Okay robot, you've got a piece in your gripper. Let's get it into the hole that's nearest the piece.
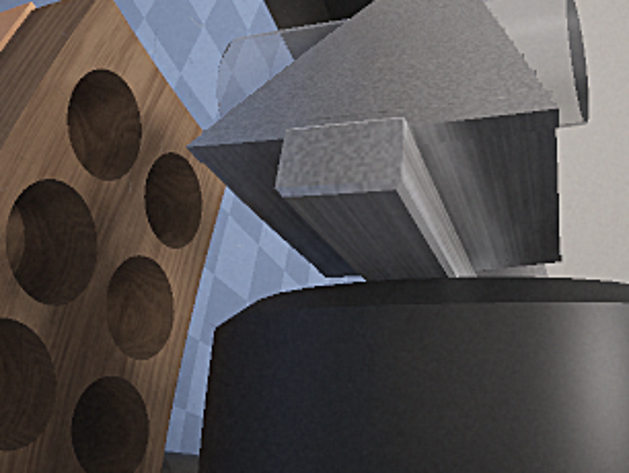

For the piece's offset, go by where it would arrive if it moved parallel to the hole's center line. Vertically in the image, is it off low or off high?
High
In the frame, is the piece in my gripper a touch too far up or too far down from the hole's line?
up
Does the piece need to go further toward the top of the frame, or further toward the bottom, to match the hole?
Further toward the bottom
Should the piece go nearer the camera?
Yes
